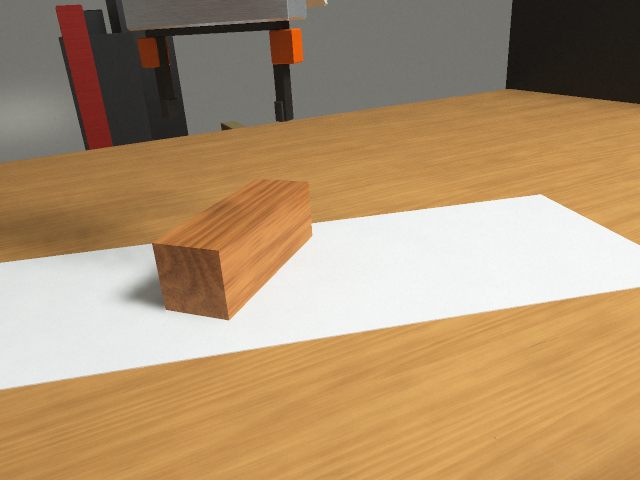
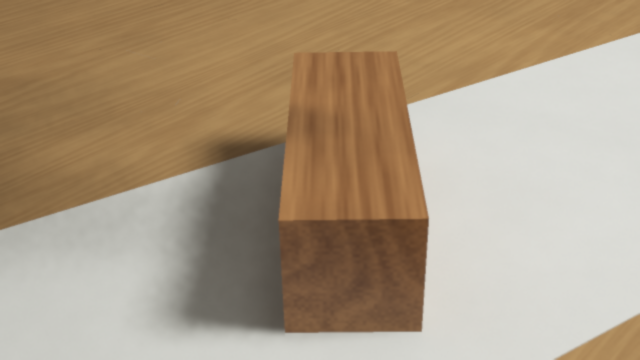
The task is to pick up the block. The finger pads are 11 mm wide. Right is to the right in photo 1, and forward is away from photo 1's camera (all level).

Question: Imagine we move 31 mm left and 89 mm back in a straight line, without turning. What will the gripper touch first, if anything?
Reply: Nothing
